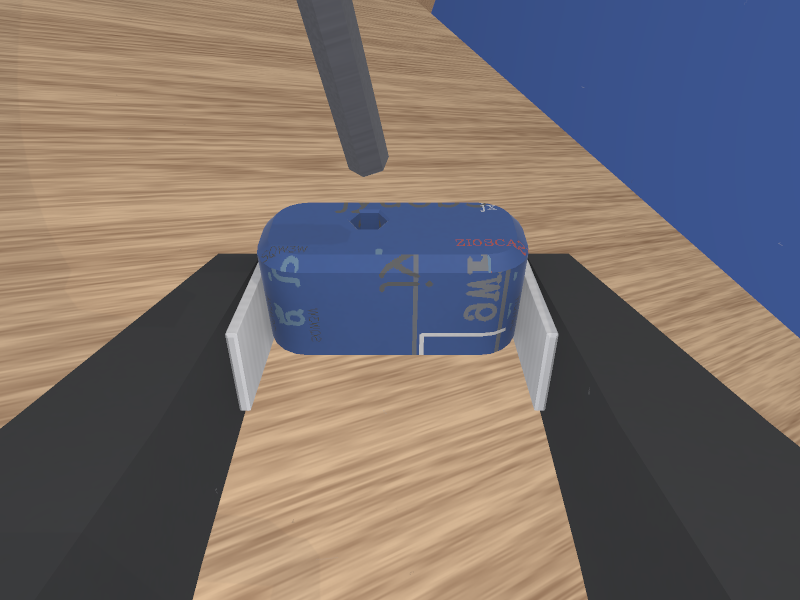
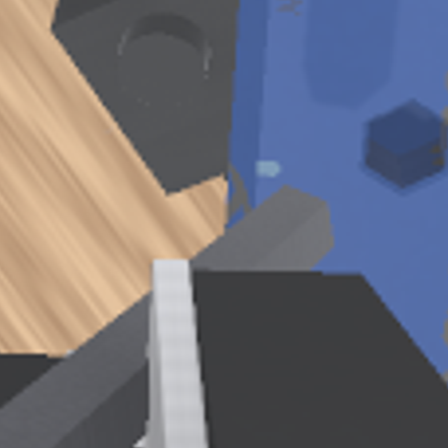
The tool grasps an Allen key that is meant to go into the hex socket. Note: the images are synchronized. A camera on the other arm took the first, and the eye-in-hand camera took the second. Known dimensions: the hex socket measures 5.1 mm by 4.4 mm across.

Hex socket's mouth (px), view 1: [368, 219]
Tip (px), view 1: [369, 164]
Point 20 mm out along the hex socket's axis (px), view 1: [362, 66]
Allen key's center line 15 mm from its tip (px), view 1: [335, 38]
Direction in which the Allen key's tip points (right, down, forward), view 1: [0.17, 0.60, 0.78]
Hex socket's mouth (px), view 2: [407, 148]
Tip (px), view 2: [293, 228]
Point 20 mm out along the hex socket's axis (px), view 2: [426, 289]
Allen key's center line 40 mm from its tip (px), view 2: [60, 434]
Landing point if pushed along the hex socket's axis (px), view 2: [293, 155]
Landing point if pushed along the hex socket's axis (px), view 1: [372, 245]
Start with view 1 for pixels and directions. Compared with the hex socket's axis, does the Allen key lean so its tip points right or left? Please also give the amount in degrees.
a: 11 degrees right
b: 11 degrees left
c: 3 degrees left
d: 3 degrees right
a
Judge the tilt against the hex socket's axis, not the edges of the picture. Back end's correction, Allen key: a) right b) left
a
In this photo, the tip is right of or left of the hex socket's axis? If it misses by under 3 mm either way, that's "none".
none
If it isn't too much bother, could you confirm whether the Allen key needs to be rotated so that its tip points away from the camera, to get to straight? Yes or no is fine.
No
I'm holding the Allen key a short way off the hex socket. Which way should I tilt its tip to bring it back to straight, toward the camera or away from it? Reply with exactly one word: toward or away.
toward
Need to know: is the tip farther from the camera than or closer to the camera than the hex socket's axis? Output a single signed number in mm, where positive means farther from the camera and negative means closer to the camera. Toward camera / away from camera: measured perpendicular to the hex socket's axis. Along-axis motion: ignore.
-6.3
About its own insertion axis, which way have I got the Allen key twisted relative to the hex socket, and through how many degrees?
Counterclockwise, through 14 degrees.
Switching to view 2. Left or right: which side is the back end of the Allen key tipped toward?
Left
